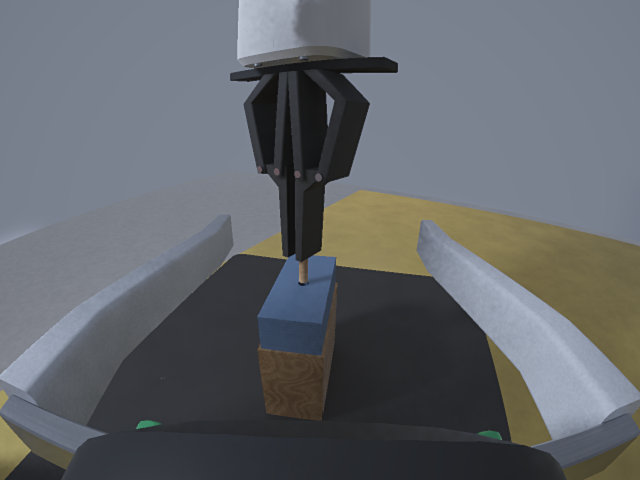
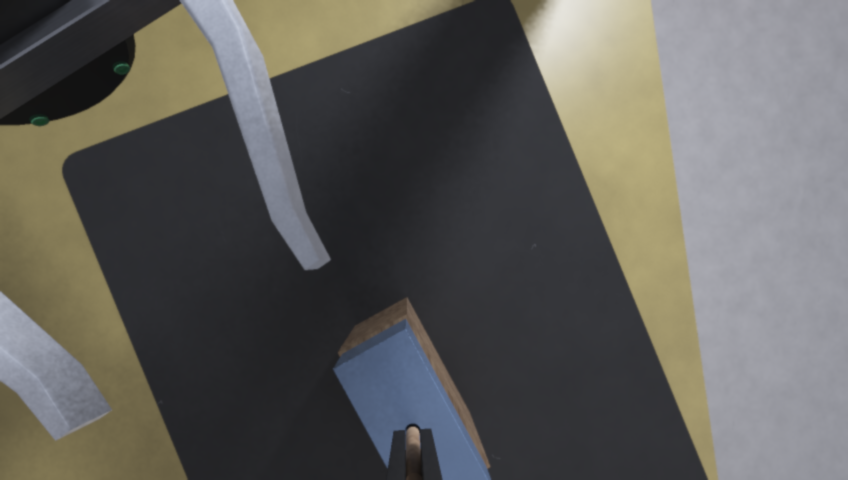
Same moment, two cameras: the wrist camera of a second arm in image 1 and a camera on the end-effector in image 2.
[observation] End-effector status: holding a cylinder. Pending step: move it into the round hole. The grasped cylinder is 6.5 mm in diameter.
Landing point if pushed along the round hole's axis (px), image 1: (303, 283)
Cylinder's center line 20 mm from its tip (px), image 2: (413, 456)
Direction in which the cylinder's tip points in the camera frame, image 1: [-0.01, 0.92, 0.38]
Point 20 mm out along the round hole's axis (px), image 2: (413, 454)
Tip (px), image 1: (303, 280)
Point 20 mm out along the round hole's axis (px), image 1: (303, 258)
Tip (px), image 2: (412, 433)
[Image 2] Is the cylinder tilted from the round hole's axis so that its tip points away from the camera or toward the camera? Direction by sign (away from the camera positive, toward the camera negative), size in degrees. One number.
0
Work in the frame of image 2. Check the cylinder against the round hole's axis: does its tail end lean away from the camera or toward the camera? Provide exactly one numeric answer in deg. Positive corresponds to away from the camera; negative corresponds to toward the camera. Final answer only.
0
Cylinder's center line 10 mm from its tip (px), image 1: (303, 268)
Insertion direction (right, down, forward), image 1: [-0.02, 0.93, 0.38]
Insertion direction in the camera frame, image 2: [-0.05, 0.02, 1.00]
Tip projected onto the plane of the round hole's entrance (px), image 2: (412, 431)
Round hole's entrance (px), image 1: (303, 283)
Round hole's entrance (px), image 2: (412, 431)
